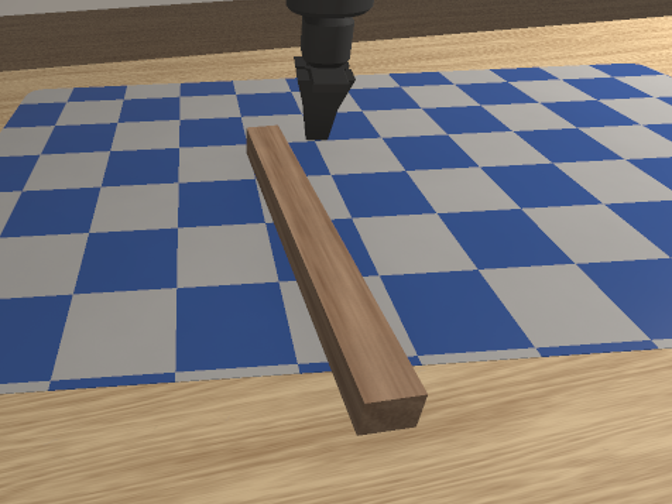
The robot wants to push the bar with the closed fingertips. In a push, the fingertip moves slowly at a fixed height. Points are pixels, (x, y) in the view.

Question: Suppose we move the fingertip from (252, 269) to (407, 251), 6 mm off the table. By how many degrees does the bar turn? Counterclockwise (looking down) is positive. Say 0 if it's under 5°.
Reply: 34
